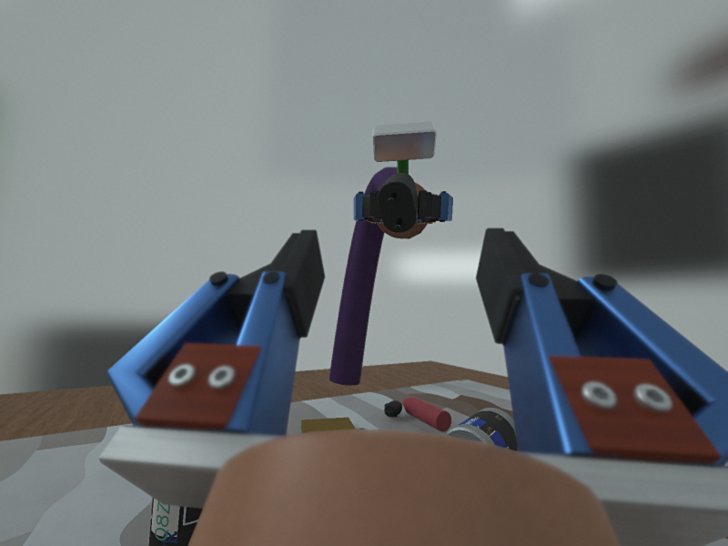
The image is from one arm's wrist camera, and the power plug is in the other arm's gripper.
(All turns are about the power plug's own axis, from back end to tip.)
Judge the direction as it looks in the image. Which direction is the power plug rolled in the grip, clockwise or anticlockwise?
anticlockwise
